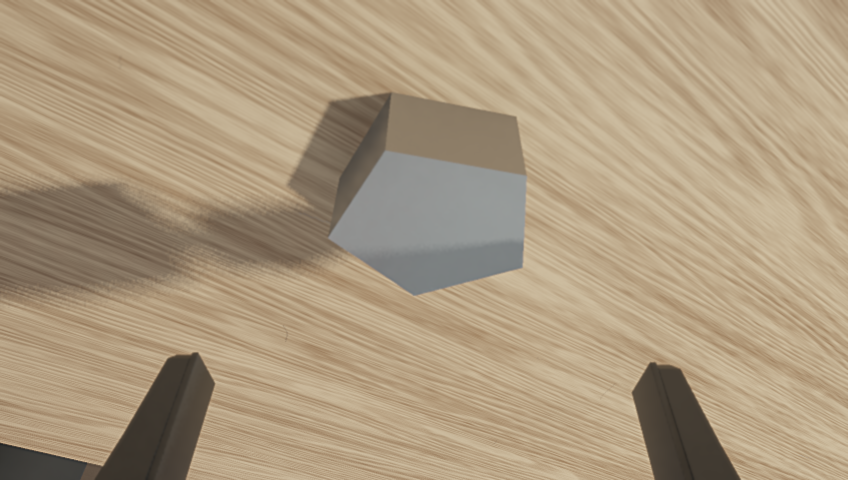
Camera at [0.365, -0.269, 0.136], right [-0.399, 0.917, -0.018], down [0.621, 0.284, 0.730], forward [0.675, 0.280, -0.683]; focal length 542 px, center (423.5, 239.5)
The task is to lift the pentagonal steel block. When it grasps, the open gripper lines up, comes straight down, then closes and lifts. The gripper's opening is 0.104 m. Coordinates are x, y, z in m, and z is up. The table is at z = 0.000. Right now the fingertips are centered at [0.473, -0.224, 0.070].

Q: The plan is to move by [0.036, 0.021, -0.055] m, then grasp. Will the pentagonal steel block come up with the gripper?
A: No.

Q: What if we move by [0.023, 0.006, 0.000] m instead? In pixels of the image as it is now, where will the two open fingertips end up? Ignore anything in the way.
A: [221, 411] and [602, 419]

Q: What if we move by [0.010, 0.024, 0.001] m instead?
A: [295, 408] and [688, 416]

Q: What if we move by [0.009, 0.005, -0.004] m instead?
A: [228, 373] and [628, 381]

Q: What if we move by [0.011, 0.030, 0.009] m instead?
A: [310, 442] and [712, 451]

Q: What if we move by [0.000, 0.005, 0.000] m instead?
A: [227, 371] and [655, 380]

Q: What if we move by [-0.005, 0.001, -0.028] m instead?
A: [242, 267] and [628, 275]
